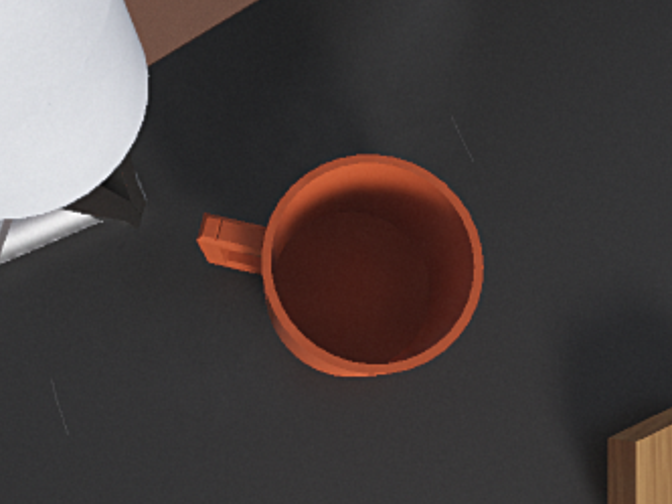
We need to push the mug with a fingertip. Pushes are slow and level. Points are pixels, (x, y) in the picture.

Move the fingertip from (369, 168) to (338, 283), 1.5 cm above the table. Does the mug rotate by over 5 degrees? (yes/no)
no
